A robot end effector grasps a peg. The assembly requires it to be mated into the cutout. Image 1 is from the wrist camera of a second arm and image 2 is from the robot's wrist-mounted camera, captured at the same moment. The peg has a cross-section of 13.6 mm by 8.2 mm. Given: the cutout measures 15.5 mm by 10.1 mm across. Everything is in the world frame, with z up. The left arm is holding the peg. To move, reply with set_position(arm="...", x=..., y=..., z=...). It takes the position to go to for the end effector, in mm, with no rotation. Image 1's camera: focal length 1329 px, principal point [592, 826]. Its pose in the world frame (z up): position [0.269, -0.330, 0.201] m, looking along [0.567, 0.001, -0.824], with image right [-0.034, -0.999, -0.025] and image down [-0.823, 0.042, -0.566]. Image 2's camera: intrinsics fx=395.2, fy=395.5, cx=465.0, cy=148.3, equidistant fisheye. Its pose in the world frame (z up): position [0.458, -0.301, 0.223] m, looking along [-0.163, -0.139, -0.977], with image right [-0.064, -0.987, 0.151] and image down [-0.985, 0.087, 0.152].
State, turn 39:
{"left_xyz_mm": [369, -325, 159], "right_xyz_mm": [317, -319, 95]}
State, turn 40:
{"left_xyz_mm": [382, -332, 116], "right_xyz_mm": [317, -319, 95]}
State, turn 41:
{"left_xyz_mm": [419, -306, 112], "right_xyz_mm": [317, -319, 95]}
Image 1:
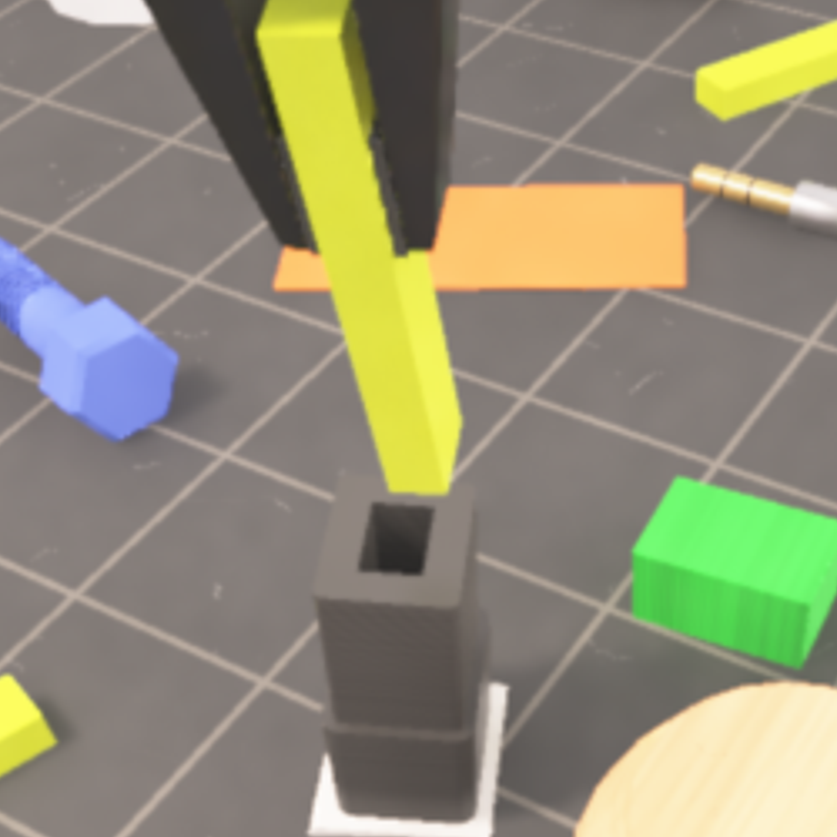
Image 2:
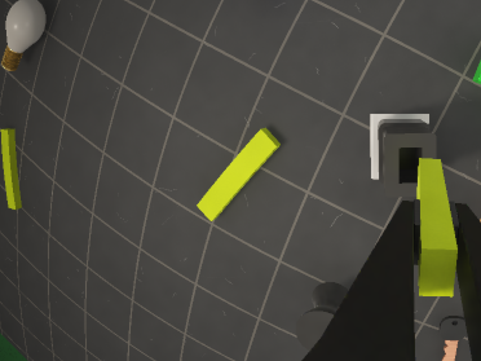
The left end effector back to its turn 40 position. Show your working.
Now at [419, -306, 112]
Move by [-37, -26, 4]
x: 419 - 37 = 382
y: -306 - 26 = -332
z: 112 + 4 = 116
=> set_position(arm="left", x=382, y=-332, z=116)
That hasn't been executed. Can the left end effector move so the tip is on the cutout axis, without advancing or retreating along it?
set_position(arm="left", x=420, y=-301, z=112)
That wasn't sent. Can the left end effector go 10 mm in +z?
set_position(arm="left", x=419, y=-306, z=122)
